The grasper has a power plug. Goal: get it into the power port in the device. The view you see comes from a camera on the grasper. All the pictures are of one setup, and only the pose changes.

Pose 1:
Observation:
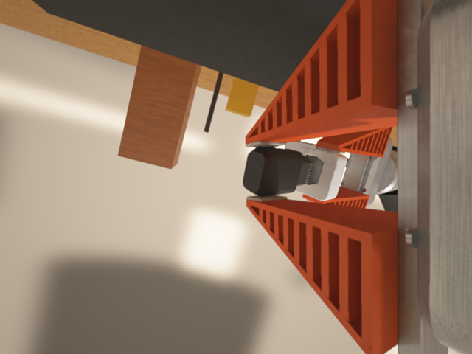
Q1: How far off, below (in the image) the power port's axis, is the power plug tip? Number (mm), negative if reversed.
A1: -0.1
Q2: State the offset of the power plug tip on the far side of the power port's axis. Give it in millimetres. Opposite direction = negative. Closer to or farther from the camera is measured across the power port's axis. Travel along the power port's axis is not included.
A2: -0.1
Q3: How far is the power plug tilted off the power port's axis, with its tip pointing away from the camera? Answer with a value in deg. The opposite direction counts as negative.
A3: 0

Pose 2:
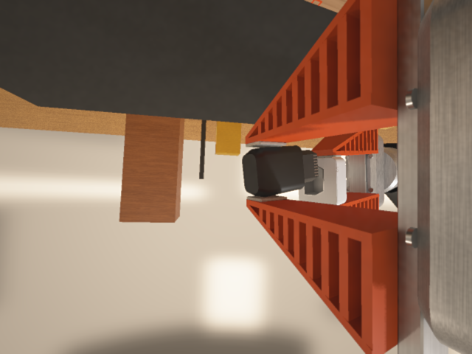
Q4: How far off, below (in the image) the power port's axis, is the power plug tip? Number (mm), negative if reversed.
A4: -10.7
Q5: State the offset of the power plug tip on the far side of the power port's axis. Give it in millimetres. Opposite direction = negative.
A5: -5.3
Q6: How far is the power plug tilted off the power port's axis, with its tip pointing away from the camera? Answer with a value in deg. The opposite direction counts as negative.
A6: -11

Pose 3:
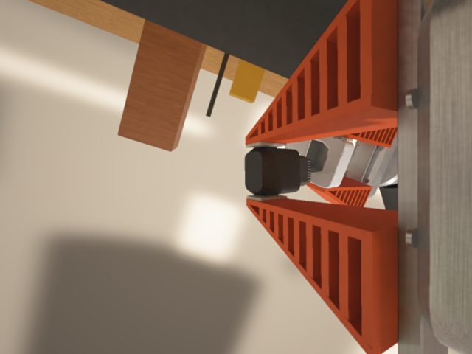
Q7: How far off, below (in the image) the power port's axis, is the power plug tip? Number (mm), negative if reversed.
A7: 10.4
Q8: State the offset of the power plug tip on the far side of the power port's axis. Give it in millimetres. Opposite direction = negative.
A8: 4.9
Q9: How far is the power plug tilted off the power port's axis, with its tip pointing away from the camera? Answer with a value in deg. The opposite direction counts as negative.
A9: 0

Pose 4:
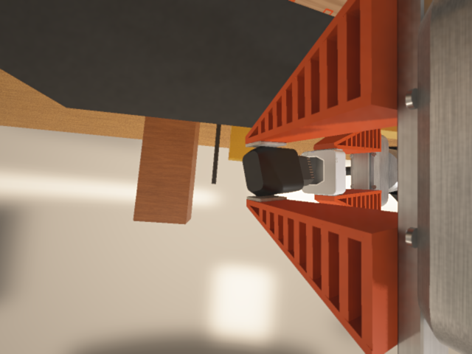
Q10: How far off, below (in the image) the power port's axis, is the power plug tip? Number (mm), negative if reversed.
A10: -0.1
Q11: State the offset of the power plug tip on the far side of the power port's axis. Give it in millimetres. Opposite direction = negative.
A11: -6.3
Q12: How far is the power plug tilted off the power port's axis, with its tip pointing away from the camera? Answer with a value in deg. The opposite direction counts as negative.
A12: 0

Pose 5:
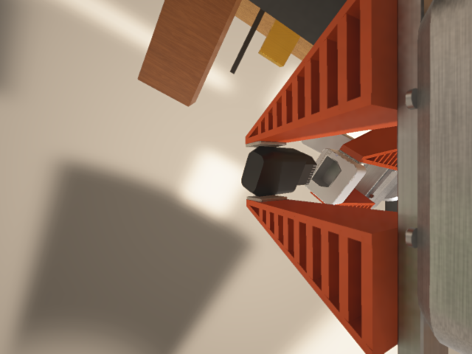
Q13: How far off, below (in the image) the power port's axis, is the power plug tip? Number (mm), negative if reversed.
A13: -1.8
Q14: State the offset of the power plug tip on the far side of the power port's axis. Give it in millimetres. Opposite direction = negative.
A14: 4.4
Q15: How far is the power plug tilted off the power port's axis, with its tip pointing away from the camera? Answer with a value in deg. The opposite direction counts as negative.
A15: -1

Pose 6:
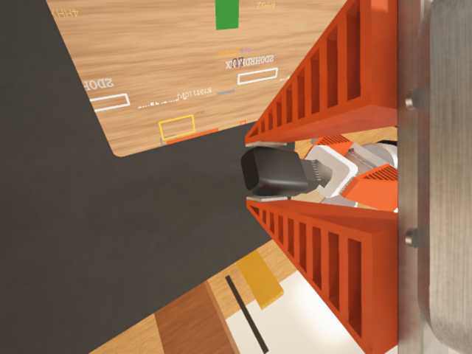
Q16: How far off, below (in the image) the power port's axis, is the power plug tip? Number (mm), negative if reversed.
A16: 1.3
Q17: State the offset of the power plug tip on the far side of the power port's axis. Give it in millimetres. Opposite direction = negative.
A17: -6.9
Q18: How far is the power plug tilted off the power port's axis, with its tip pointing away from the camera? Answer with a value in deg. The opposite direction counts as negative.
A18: -11

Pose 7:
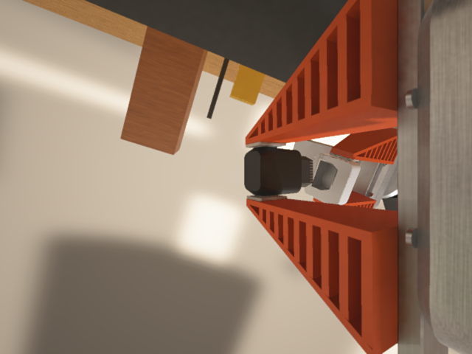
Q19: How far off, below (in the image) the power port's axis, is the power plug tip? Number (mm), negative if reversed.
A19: -4.1
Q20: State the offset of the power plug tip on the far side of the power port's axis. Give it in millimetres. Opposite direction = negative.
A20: 2.4
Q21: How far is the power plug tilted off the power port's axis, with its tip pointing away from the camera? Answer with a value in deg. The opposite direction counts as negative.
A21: -3

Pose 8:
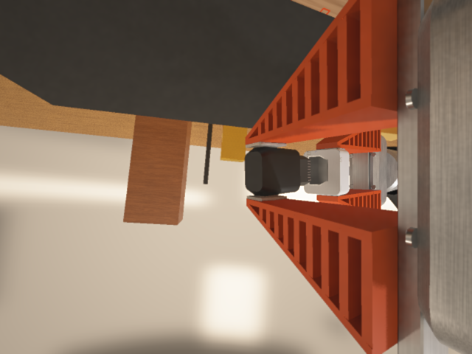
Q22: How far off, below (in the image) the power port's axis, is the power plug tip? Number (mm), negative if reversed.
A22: 0.0
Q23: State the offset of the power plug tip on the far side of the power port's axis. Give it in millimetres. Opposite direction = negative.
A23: 0.0
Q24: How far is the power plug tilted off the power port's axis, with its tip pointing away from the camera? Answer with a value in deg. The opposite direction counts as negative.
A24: 0
